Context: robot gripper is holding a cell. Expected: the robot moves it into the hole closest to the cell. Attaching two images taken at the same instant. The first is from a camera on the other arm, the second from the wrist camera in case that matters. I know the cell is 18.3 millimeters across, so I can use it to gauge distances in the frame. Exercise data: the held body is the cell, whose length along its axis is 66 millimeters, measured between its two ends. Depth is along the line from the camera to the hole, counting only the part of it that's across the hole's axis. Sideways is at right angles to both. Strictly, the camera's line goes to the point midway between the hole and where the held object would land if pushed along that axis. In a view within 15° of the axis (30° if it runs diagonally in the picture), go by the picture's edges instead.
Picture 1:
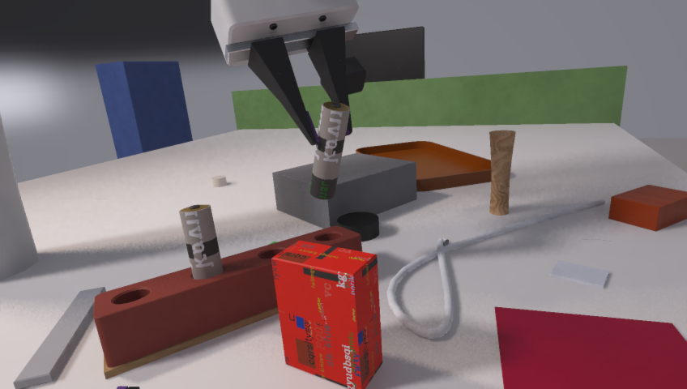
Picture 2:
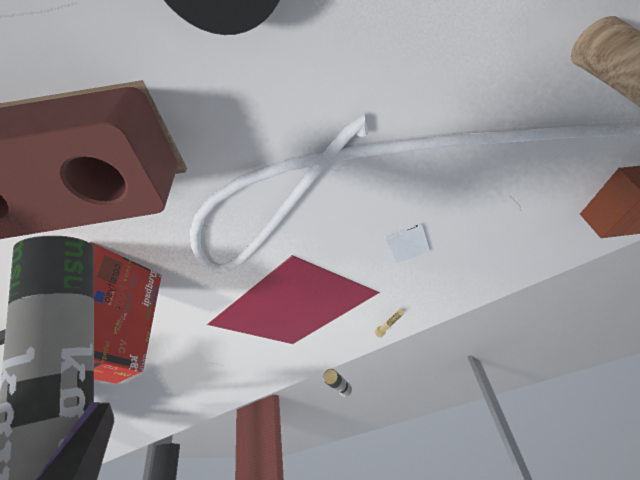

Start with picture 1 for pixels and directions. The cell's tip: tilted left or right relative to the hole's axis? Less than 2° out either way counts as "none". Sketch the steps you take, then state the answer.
Tip at (322, 193)
50 mm back along its center line: (332, 128)
If it were straight, that would be at (312, 123)
The difference has a component of 18.6 px right
At about 1.48 px/mm, that's 18.6 / 1.48 = 12.6 mm
Its tail end leans asin(12.6 / 50) = 15° that way, so its tip points left
Answer: Left
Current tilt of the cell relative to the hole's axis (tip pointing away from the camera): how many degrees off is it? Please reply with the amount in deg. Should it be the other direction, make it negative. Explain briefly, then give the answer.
If it were straight, the cell would be seen about 79° from end-on
It's seen about 60° from end-on
Its tail end leans 79 - 60 = 19° toward the camera, so its tip points away from the camera
Answer: 19
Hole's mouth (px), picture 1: (328, 236)
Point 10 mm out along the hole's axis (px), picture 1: (326, 223)
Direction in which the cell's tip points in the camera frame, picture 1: [-0.16, 0.85, 0.50]
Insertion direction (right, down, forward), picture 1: [0.12, 0.97, 0.21]
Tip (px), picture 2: (56, 247)
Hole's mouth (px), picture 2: (95, 181)
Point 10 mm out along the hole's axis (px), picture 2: (84, 199)
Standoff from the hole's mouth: 32.5 mm
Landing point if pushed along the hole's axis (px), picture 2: (94, 181)
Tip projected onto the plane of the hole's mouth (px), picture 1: (328, 236)
